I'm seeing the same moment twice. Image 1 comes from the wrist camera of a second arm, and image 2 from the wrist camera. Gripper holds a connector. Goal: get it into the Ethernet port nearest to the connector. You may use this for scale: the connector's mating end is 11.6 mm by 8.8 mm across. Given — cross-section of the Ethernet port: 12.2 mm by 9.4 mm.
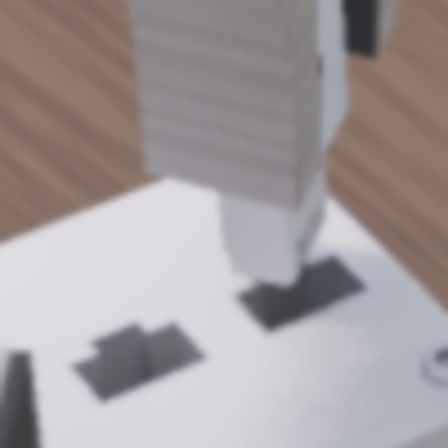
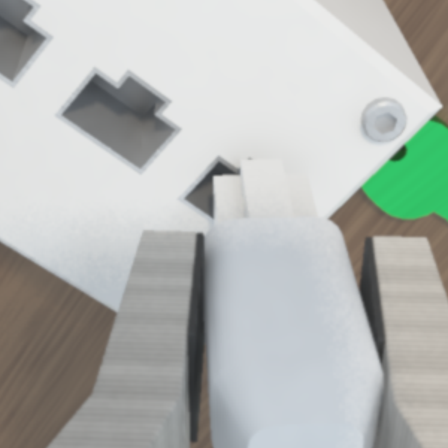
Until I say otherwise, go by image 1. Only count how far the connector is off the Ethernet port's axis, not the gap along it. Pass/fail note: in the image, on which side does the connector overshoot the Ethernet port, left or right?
Left

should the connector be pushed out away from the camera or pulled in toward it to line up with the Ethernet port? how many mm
pulled in toward the camera, 4 mm

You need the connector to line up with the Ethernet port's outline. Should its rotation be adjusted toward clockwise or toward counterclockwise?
It should be adjusted toward clockwise.

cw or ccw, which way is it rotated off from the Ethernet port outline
ccw
